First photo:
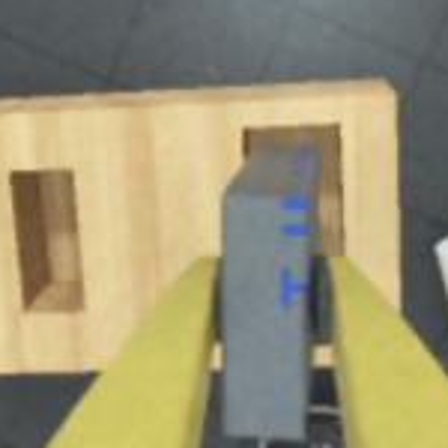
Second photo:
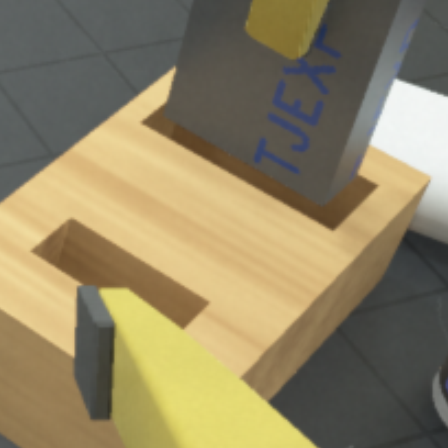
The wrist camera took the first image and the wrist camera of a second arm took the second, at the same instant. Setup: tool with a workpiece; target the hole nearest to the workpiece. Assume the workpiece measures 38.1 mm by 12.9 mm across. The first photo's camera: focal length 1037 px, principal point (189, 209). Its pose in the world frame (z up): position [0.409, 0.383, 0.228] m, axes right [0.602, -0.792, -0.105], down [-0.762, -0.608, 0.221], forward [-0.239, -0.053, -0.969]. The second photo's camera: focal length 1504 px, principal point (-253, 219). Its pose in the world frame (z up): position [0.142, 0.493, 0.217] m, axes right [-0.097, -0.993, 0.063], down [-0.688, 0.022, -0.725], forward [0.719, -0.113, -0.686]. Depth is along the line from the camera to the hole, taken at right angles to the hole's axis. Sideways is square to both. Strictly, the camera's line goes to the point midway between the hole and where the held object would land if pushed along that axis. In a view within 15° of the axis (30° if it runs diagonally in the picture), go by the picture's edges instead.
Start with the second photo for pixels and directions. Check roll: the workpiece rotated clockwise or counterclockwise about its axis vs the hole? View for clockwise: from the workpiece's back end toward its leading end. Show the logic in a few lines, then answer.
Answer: Across its leading end, its midline runs from (182, 106) to (336, 192)
Matched to the hole, that would run from (180, 108) to (338, 190)
So it's rolled about 3° clockwise
Answer: clockwise
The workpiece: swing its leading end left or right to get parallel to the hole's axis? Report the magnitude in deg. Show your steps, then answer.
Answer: Leading end at (256, 147)
20 mm back along its center line: (281, 72)
If it were straight, that would be at (286, 71)
The difference has a component of 4.5 px left
At about 5.27 px/mm, that's 4.5 / 5.27 = 0.9 mm
Its back end leans asin(0.9 / 20) = 3° that way, so its leading end points right
Answer: left, 3 deg
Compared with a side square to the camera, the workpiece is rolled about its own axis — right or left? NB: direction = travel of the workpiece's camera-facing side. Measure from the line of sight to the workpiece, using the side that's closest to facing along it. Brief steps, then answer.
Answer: Across its leading end, its midline runs from (182, 106) to (336, 192)
Square to the camera, that would run from (168, 123) to (348, 173)
So it's rolled about 22° left
Answer: left
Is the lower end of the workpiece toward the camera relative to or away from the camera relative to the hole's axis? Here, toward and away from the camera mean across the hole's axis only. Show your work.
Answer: The second photo: leading end at (256, 147), hole at (257, 153)
The first photo: leading end at (287, 236), hole at (295, 233)
Let g be the gap along the axis, d the offset away from the second photo's camera, and s the offset to the right in the second photo
s ≈ -0.5 mm
In the second photo it looks 1.1 mm out along the axis: 0.8 g + 0.6 d = 1.1
In the first photo it looks -1.5 mm across the axis (right is positive): 0.94 d + 0.35 s = -1.5
Solving: g = 2.4 mm, d = -1.4 mm
Answer: toward
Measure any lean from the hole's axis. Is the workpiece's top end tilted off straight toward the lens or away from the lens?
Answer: Toward the lens, 2 degrees.
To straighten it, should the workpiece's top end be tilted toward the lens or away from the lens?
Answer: Away from the lens, 2 degrees.
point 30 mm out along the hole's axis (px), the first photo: (294, 274)
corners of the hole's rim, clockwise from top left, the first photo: (241, 127), (340, 122), (347, 335), (252, 338)
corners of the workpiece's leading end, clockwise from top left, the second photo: (166, 118), (198, 94), (351, 178), (320, 205)
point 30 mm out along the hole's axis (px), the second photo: (302, 37)
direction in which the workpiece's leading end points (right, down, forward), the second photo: [-0.01, 0.72, 0.70]
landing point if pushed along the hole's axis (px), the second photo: (253, 156)
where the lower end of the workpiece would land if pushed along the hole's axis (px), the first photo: (288, 233)
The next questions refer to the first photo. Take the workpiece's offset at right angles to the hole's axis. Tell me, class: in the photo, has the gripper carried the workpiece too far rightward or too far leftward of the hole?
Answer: It has carried it too far leftward.
